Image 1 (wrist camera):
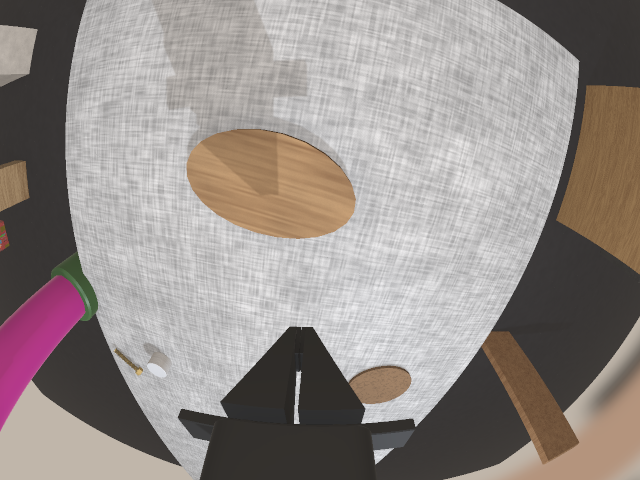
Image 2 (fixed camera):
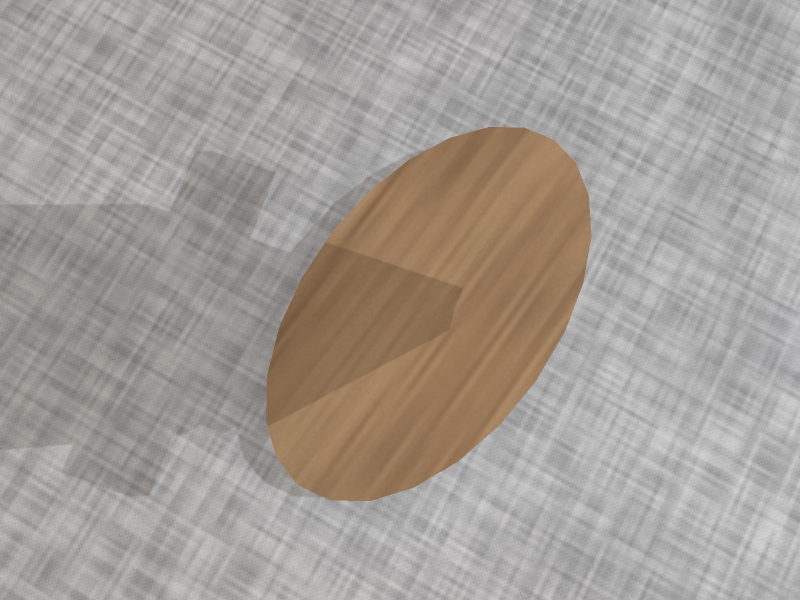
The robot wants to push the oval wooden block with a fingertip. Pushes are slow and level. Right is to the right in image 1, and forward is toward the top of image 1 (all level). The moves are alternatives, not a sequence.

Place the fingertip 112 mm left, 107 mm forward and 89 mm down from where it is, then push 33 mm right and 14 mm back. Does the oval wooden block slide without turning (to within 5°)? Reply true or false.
true

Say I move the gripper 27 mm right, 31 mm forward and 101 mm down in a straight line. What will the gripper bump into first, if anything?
The oval wooden block

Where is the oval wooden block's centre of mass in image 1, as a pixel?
(269, 183)
